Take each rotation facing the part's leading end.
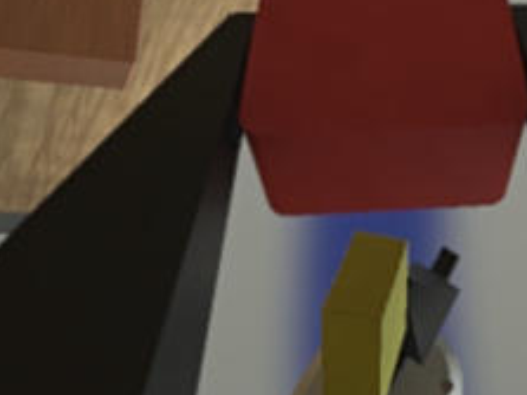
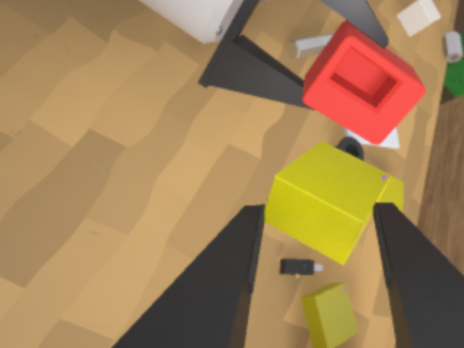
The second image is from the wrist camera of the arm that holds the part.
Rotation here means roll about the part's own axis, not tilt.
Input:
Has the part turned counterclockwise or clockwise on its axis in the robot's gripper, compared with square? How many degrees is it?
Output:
20 degrees counterclockwise
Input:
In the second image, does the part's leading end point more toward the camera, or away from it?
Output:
away
